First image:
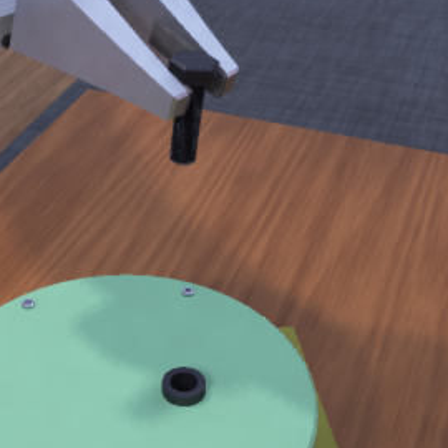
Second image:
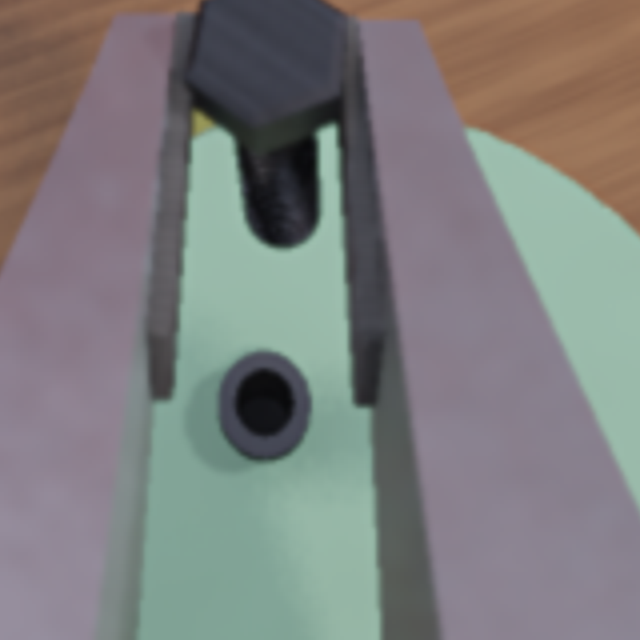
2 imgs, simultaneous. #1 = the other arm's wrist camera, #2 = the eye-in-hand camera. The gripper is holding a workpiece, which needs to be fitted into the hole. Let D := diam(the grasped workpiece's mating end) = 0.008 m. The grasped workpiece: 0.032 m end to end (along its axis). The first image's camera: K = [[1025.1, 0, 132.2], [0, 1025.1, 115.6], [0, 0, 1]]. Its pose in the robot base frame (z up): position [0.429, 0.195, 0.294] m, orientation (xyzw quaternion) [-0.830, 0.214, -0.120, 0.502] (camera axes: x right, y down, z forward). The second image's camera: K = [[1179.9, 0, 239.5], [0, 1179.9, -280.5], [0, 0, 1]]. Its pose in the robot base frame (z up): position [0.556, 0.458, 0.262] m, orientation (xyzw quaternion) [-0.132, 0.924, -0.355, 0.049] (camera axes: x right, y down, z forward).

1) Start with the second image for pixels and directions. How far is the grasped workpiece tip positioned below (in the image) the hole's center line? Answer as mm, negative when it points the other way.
1.2
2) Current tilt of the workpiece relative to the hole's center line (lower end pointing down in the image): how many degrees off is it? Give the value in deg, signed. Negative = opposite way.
4
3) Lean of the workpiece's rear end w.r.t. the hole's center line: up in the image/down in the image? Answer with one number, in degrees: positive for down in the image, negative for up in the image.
-4
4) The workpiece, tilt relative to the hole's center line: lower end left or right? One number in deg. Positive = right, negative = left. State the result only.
4
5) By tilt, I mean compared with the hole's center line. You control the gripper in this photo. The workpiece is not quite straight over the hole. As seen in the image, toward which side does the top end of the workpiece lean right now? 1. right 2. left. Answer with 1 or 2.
2
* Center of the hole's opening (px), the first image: (183,381)
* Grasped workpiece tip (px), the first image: (182,158)
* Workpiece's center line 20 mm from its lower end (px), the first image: (189,97)
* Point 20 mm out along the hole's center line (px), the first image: (184,334)
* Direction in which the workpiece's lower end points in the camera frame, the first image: [-0.08, 0.88, 0.47]
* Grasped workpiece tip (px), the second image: (282,211)
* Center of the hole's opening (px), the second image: (264,402)
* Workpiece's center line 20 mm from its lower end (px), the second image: (273,114)
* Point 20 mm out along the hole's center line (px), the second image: (267,368)
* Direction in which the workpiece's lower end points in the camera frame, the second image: [0.07, 0.72, 0.69]
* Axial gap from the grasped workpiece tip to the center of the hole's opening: 84.8 mm
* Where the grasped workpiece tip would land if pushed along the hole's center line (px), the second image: (266,410)
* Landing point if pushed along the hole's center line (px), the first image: (180,380)
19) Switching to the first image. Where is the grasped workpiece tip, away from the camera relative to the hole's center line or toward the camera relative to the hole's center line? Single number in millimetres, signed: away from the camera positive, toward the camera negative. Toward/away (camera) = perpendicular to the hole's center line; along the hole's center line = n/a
0.6
